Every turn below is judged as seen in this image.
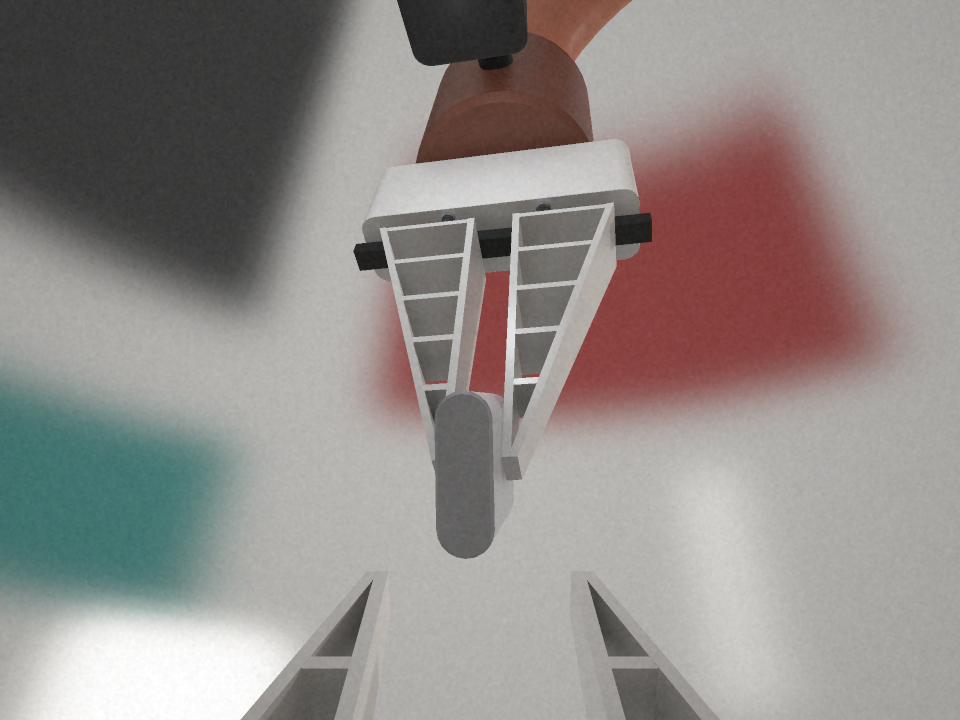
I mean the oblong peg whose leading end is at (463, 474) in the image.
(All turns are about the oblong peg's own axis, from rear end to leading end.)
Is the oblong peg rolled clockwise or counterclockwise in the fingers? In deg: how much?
Clockwise, 2.5°
